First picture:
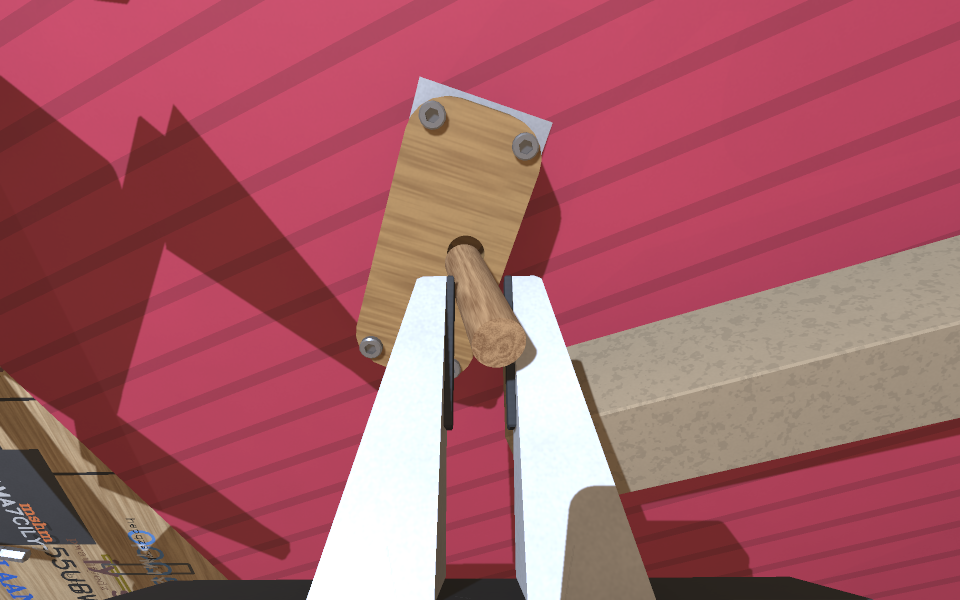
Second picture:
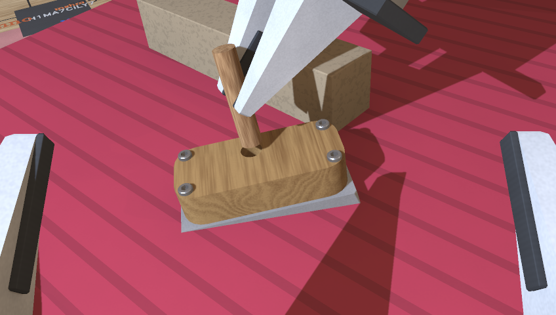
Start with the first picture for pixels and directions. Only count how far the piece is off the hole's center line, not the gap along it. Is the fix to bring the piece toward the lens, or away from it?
Toward the lens, 1.0 mm.
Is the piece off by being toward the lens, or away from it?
Away from the lens, 1.0 mm.
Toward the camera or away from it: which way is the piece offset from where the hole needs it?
Away
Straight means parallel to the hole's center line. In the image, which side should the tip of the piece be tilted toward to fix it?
Right
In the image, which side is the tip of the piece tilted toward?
Left
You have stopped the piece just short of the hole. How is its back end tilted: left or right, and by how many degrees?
Right, 10°
